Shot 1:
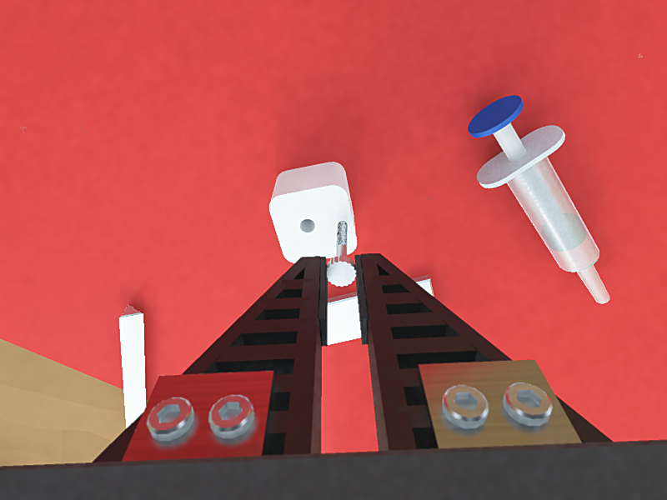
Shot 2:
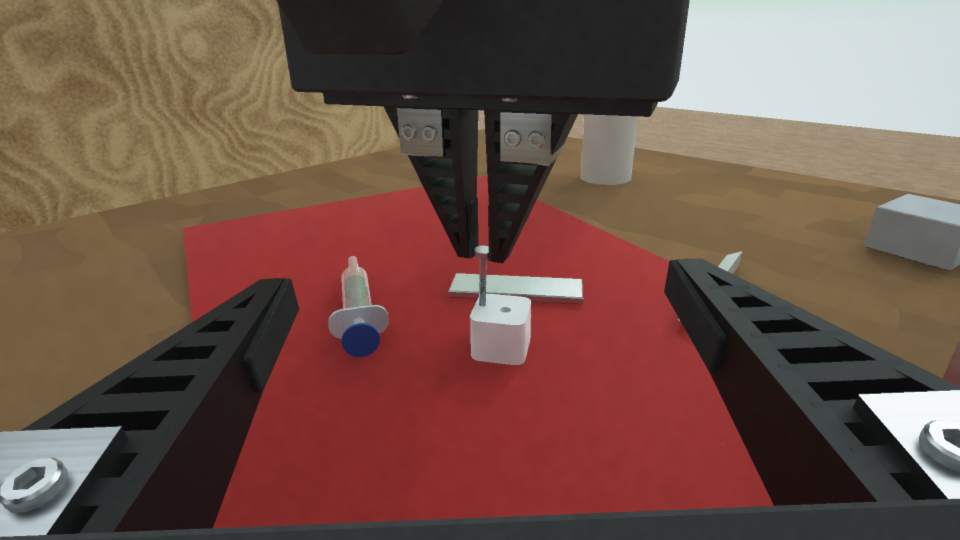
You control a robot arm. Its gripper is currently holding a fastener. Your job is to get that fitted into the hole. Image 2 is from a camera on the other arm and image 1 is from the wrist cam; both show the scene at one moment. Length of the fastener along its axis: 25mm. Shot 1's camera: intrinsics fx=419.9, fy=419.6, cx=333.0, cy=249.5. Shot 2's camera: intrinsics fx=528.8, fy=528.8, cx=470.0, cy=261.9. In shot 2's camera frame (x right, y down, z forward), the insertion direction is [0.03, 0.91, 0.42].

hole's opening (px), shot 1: (307, 225)
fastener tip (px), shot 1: (342, 225)
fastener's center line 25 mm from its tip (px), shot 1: (341, 273)
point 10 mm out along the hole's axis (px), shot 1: (305, 243)
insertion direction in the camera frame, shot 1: [-0.01, -0.52, 0.85]
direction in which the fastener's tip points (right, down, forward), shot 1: [0.03, -0.51, 0.86]
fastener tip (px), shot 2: (482, 304)
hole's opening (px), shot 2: (505, 309)
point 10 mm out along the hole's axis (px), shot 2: (505, 287)
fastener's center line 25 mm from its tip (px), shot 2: (483, 250)
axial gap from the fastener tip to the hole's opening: 0.02 cm
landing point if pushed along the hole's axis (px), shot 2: (482, 305)
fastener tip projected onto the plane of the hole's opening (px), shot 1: (342, 224)
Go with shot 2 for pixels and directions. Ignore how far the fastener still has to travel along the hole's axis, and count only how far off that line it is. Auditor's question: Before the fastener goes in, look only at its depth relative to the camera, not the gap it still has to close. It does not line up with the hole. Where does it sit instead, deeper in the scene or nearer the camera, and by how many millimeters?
Deeper in the scene, 3.7 mm
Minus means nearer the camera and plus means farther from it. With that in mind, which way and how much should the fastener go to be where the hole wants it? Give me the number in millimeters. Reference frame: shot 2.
-3.7 mm
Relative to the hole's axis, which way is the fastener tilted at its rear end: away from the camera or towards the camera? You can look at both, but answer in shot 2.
towards
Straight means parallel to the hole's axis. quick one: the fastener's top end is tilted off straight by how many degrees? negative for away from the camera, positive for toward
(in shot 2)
+1.9°
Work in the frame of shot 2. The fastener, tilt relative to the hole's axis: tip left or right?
left
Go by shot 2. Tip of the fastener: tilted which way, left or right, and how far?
1.9° to the left
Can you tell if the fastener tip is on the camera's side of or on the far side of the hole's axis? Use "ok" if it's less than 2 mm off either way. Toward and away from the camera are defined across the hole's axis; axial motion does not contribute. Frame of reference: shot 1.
ok
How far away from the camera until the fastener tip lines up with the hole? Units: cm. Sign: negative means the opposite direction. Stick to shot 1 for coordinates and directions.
0.05
